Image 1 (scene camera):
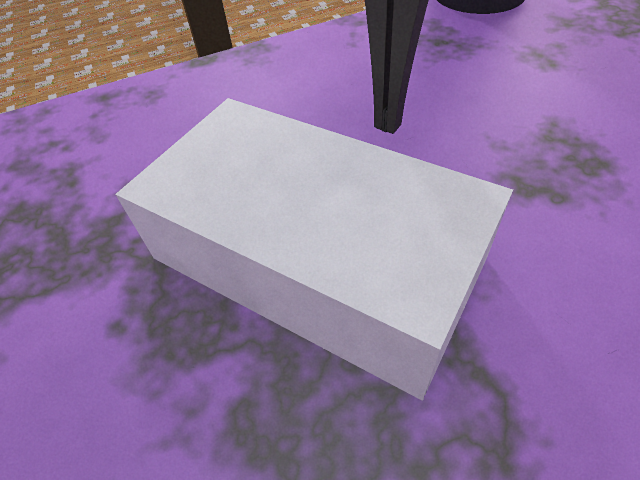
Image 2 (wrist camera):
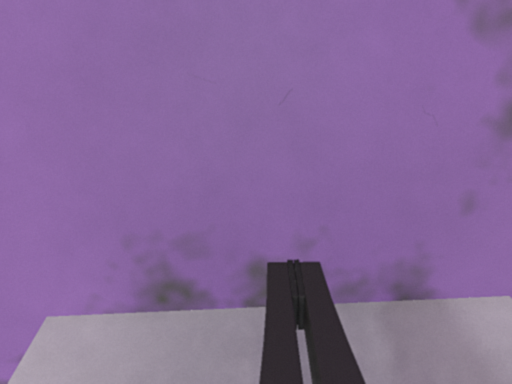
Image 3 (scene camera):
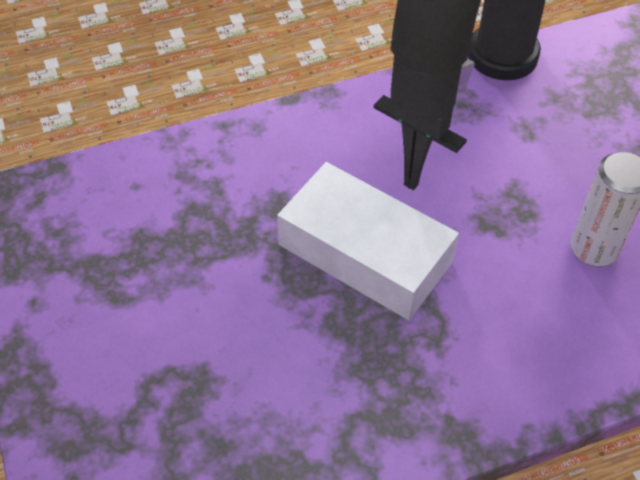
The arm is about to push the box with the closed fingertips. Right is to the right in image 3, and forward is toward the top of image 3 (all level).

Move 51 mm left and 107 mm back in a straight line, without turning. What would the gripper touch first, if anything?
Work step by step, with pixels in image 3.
Path of the gripper's tip: [410, 185] to [367, 265]
Height above the table: 35 mm to 35 mm
After 34 mm, a finger hits the box at [403, 203].
Answer: The box
